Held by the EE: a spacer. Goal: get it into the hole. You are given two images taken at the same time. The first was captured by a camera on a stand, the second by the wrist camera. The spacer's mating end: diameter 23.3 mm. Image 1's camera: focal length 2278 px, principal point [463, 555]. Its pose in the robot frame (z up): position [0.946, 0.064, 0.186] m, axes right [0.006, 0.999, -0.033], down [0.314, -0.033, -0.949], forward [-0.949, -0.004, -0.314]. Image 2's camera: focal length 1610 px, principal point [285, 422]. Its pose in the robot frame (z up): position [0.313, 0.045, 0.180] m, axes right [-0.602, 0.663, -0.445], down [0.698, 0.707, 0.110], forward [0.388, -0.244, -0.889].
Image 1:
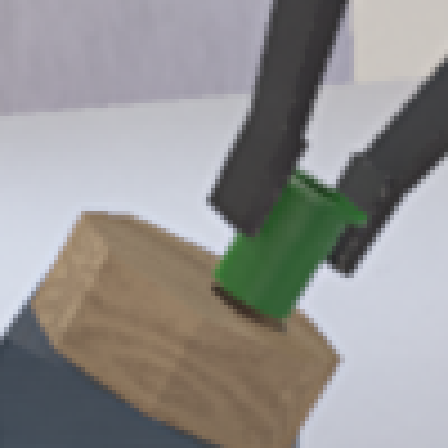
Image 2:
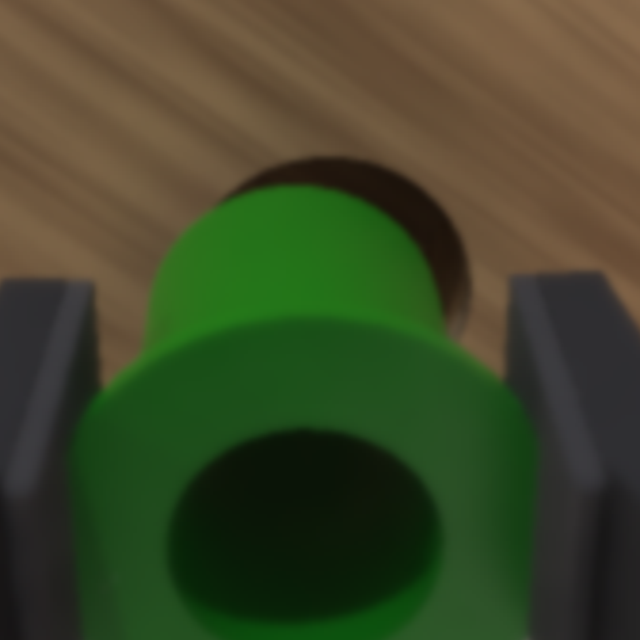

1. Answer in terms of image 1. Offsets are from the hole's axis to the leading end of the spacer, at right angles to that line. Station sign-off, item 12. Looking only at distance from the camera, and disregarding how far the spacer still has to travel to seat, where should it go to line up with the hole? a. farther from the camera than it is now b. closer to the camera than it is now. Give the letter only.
a
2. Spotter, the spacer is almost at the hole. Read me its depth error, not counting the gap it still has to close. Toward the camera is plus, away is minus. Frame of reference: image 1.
+2.6 mm
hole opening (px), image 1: [249, 308]
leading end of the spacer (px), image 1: [250, 295]
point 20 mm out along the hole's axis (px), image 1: [287, 244]
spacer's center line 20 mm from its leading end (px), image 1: [289, 231]
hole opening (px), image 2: [327, 294]
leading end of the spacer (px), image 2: [293, 325]
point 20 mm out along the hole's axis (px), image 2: [332, 406]
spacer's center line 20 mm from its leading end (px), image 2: [299, 445]
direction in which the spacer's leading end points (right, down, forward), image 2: [-0.02, -0.47, 0.88]
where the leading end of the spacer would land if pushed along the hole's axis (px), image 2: [293, 306]
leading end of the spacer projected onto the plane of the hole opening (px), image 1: [243, 307]
